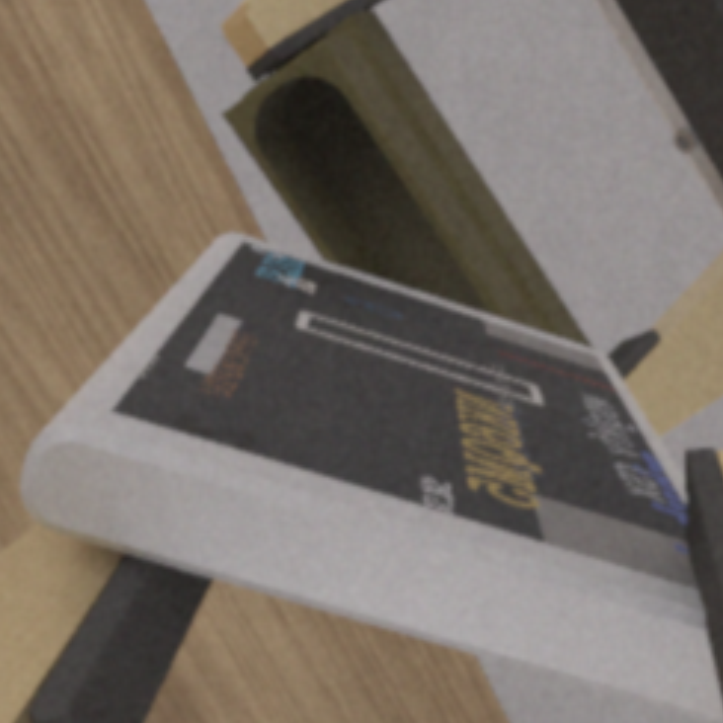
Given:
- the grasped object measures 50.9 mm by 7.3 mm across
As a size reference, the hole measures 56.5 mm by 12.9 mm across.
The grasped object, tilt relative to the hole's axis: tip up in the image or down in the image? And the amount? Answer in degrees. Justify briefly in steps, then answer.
Tip at (413, 320)
50 mm back along its center line: (416, 429)
If it were straight, that would be at (349, 453)
The difference has a component of 24.4 px up in the image
At about 10.74 px/mm, that's 24.4 / 10.74 = 2.3 mm
Its tail end leans asin(2.3 / 50) = 3° that way, so its tip points down in the image
=> down, 3°
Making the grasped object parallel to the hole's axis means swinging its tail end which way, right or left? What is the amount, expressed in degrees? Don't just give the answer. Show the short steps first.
Tip at (413, 320)
50 mm back along its center line: (416, 429)
If it were straight, that would be at (349, 453)
The difference has a component of 67.4 px right
At about 11.22 px/mm, that's 67.4 / 11.22 = 6.0 mm
Its tail end leans asin(6.0 / 50) = 7° that way, so its tip points left
=> left, 7°
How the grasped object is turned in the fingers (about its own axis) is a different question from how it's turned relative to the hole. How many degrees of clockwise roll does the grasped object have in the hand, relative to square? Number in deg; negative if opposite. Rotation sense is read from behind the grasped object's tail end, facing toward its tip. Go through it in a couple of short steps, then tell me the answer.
Across its tip, its midline runs from (217, 257) to (600, 381)
Square in the fingers, that would run from (212, 337) to (613, 303)
So it's rolled about 23° clockwise
=> +23
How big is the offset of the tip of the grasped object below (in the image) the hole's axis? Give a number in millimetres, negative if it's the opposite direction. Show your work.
Tip at (413, 320), hole at (408, 279)
Gap along the axis ≈ 10.0 mm
Pushed straight in, it lands at (421, 301)
Its miss has a component of 21.8 px down in the image
Scale that way ≈ 7.74 px/mm
Offset = 21.8 / 7.74 = 2.8 mm
=> +2.8
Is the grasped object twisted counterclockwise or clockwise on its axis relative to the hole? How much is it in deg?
counterclockwise, 38°
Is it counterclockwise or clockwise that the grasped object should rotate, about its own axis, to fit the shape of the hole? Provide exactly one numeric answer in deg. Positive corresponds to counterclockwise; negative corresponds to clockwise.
-38
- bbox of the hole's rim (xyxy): [236, 57, 570, 480]
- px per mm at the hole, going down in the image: 7.8
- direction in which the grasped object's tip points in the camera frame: [-0.04, -0.33, 0.94]
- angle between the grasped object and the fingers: 7°
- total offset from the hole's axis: 3.3 mm
